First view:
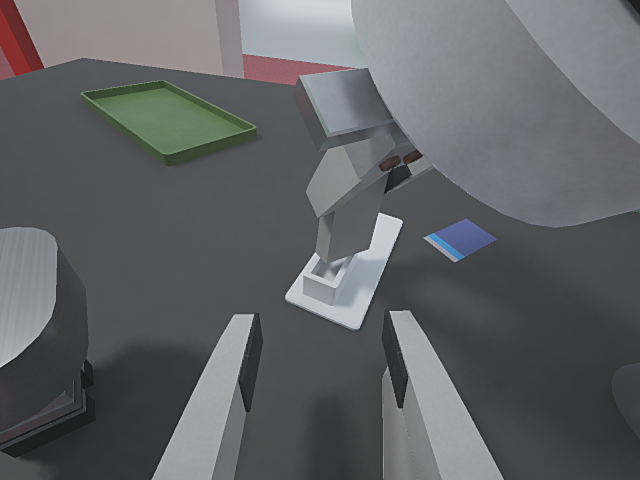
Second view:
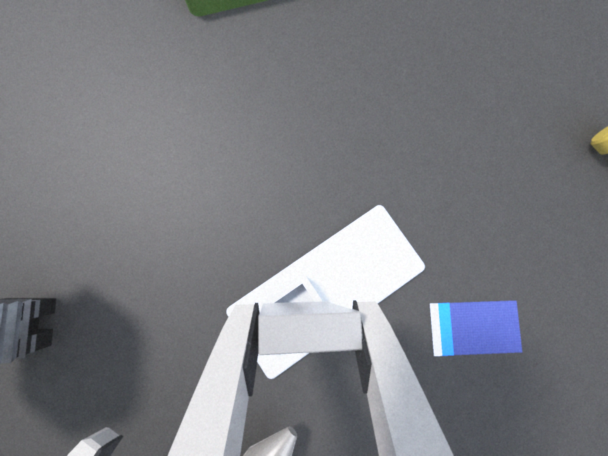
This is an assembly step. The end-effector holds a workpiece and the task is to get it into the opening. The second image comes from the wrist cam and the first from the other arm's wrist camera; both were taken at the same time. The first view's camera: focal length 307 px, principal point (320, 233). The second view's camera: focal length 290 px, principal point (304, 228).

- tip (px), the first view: (342, 251)
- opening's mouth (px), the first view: (333, 258)
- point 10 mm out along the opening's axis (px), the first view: (335, 243)
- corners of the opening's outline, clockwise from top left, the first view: (333, 237), (353, 244), (332, 282), (310, 273)
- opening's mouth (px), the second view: (281, 313)
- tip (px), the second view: (295, 313)
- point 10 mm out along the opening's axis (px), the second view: (280, 318)
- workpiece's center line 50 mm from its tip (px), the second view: (311, 332)
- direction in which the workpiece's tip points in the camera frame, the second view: [-0.12, 0.19, 0.98]
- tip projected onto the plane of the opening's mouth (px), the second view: (295, 313)
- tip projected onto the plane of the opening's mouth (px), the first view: (342, 254)

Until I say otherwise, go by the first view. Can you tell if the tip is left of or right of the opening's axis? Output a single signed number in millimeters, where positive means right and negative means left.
4.3

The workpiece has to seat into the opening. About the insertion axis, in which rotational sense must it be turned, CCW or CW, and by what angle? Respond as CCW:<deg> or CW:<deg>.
CCW:33

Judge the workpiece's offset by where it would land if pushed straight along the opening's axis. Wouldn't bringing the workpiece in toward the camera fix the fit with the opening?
Yes

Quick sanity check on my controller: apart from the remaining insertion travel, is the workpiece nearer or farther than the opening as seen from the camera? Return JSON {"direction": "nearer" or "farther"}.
{"direction": "farther"}

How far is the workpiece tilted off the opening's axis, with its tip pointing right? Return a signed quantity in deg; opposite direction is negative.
-1

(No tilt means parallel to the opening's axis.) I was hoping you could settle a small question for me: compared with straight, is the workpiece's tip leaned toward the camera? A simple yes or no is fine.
Yes

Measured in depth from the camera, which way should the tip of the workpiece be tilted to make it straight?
Away from the camera

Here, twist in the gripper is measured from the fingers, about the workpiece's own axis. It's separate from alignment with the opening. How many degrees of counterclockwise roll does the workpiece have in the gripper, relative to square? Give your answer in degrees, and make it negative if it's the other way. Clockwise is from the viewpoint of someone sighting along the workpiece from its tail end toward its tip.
0
